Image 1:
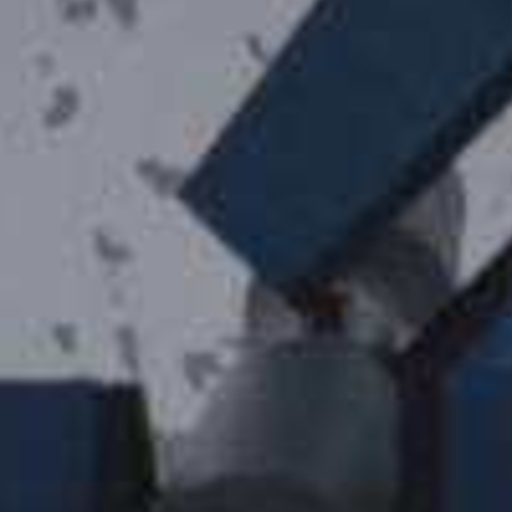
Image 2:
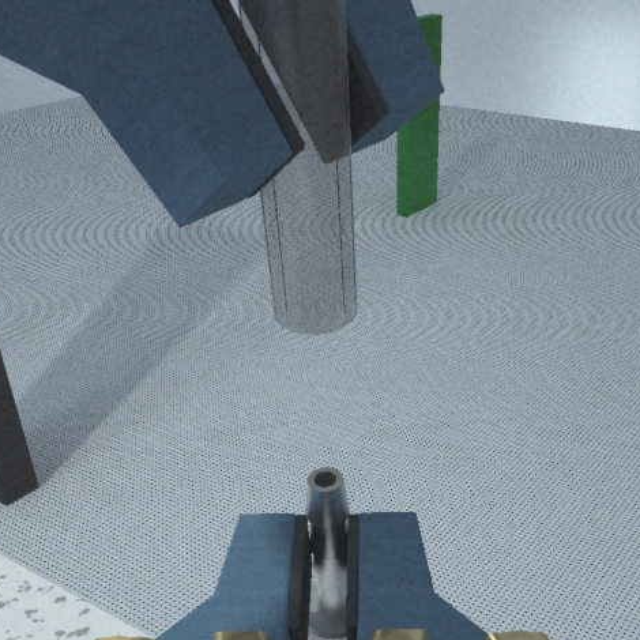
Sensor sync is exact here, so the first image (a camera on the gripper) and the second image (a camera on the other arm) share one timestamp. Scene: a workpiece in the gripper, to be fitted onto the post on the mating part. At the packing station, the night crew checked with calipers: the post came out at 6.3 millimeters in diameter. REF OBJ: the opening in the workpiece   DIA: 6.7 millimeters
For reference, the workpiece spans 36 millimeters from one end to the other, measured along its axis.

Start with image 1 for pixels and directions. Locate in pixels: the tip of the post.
(330, 377)
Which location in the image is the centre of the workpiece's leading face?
(306, 441)
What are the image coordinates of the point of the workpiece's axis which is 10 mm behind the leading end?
(294, 479)
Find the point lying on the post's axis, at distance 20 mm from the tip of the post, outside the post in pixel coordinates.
(312, 435)
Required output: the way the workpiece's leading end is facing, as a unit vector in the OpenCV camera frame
[-0.01, -0.15, 0.99]
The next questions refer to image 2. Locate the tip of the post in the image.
(325, 479)
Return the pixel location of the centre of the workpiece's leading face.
(315, 312)
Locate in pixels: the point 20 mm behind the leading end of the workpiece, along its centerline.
(302, 138)
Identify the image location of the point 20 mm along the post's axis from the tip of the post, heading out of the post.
(315, 359)
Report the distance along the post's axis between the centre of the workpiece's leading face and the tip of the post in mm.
27.1 mm
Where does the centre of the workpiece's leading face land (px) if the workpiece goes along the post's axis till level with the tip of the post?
(328, 482)
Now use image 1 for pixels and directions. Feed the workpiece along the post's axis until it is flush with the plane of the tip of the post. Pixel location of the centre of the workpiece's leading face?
(333, 361)
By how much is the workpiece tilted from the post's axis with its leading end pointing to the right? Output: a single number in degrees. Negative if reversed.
0
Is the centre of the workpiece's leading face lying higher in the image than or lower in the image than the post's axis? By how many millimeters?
0.9 mm higher
